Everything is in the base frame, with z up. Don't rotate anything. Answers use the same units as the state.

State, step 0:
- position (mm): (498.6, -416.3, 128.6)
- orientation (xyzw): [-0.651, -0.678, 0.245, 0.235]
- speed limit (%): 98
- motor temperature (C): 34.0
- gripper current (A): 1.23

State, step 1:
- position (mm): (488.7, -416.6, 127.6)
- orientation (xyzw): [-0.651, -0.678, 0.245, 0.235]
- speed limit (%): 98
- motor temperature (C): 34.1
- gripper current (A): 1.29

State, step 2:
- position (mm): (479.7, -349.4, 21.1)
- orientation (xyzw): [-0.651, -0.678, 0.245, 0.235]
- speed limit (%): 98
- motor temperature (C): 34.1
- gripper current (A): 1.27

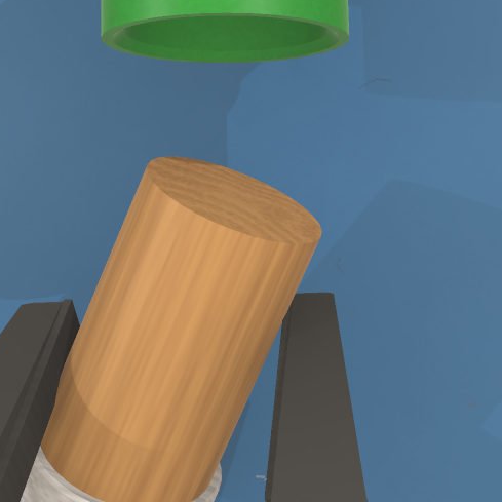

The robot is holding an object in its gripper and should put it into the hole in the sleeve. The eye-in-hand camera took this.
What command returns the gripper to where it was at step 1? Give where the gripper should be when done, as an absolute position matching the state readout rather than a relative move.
(488.7, -416.6, 127.6)
